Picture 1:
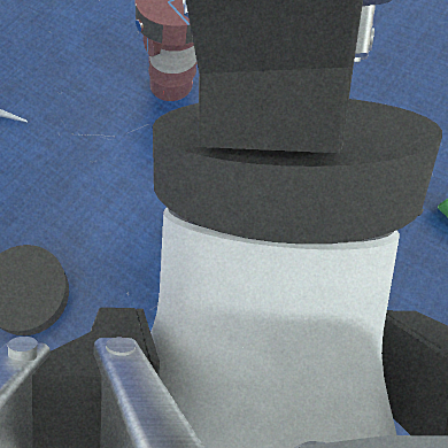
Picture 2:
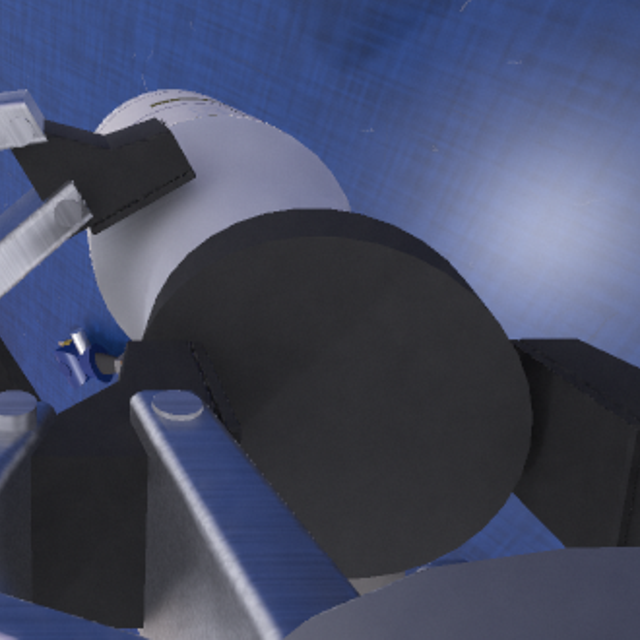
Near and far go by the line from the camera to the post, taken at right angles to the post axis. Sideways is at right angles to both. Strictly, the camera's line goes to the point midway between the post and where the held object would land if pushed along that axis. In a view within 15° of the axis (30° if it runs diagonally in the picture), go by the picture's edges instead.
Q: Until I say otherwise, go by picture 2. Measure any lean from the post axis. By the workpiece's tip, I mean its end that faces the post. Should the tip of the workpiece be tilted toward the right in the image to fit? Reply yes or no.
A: no
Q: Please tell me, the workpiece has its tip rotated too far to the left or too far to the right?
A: Too far to the right.
